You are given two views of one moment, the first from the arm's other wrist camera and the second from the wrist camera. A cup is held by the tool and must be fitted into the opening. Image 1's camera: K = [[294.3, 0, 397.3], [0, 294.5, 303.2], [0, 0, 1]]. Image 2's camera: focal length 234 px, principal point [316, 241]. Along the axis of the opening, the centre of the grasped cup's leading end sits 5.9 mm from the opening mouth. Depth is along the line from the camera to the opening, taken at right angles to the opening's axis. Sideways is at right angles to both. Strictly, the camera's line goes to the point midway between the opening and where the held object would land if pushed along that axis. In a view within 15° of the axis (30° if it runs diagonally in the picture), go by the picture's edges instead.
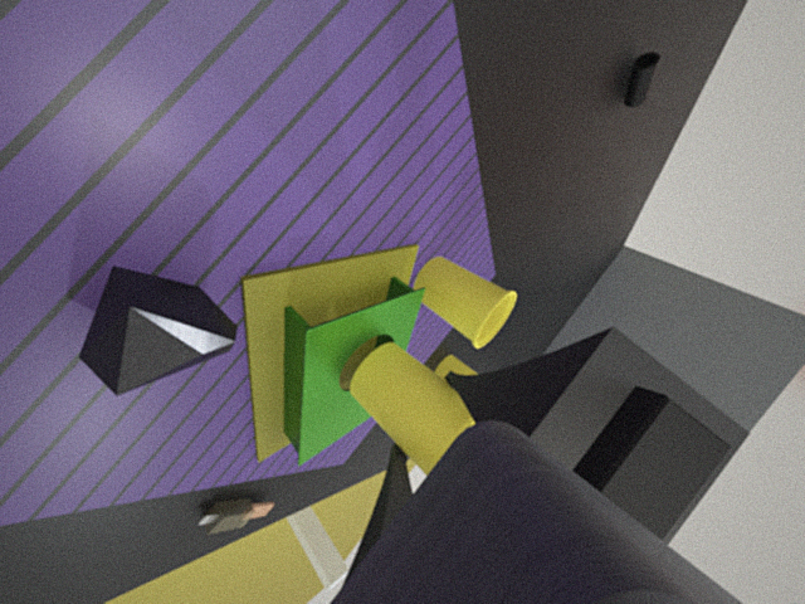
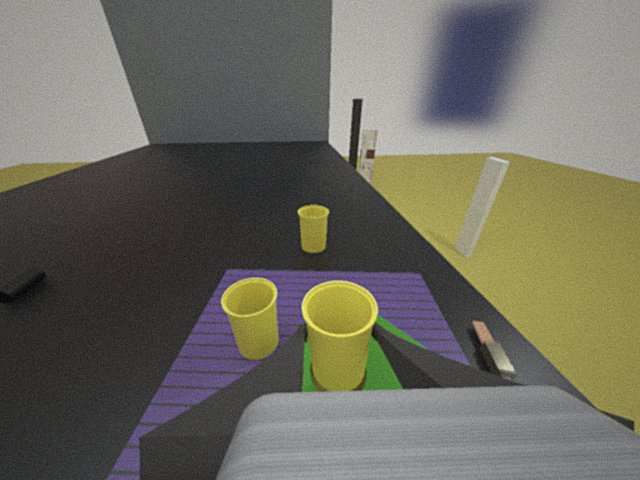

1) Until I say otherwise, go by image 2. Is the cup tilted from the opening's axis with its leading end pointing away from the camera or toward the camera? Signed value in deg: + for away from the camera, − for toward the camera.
-0.9
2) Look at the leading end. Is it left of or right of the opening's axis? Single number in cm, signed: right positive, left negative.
-0.01
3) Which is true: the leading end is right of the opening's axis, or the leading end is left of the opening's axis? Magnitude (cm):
0.01 cm left
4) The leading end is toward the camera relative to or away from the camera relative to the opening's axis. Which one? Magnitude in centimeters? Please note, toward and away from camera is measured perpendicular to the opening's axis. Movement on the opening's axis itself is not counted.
0.02 cm toward
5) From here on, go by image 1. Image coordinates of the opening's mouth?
[368, 363]
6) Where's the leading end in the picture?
[375, 370]
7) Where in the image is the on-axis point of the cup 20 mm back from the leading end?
[403, 394]
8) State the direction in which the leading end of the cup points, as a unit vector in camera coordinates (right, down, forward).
[-0.72, -0.50, 0.49]
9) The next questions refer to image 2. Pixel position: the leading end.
[338, 365]
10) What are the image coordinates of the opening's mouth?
[338, 370]
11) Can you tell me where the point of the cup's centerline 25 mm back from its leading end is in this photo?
[338, 340]
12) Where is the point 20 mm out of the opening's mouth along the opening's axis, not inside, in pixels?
[339, 351]
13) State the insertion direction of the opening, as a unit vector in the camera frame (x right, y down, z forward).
[0.00, 0.86, 0.52]
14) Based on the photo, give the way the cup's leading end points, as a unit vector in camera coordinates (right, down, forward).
[0.04, 0.87, 0.50]
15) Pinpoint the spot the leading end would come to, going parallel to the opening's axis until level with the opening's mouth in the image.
[337, 370]
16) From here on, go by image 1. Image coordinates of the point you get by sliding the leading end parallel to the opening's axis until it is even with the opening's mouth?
[368, 363]
